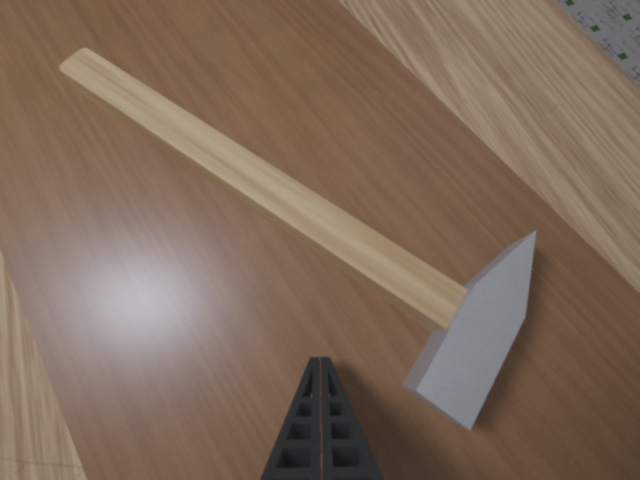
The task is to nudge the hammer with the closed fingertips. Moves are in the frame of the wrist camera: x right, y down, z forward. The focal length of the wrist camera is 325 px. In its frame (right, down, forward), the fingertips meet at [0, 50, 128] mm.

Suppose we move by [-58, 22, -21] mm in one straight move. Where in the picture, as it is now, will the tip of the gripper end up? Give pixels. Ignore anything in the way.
[143, 458]

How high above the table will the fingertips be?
21 mm

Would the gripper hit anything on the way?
No
